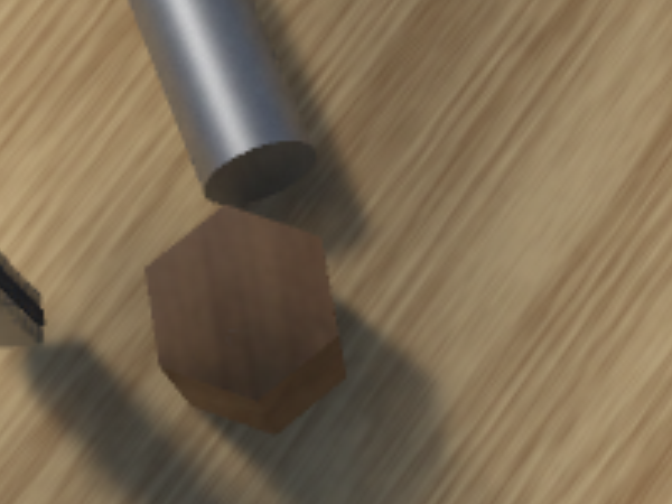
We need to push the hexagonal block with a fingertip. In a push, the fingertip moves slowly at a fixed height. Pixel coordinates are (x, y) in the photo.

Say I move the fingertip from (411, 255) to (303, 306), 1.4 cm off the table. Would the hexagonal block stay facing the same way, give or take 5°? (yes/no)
yes
